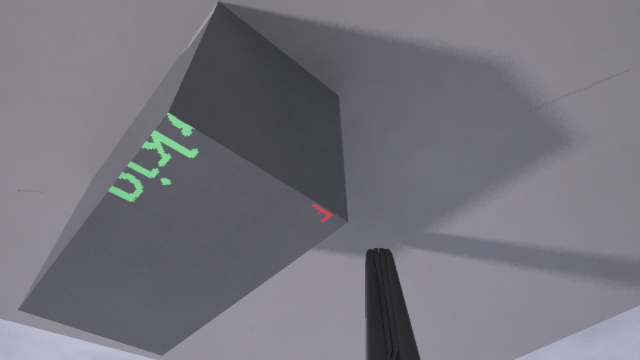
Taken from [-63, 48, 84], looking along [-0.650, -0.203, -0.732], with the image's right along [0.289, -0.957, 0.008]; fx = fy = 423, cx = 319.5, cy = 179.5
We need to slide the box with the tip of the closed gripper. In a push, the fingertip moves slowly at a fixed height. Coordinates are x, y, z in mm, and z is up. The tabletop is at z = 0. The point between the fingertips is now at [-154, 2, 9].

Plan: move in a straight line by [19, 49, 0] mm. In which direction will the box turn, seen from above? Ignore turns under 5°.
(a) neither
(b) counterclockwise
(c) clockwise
a

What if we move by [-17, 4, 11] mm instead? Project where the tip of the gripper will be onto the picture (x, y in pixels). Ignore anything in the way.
[349, 315]

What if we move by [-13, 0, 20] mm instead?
[367, 342]
